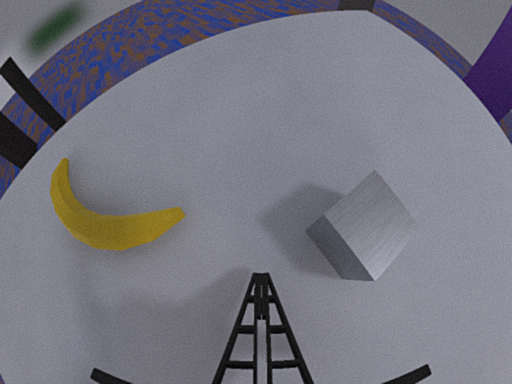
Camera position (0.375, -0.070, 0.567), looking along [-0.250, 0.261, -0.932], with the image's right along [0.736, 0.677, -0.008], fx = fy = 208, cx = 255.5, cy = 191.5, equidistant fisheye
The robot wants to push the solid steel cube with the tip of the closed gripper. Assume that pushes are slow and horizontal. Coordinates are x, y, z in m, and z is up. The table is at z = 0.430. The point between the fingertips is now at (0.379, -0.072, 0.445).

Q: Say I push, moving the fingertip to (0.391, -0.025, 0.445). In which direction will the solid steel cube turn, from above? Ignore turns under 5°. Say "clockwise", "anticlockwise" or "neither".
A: clockwise
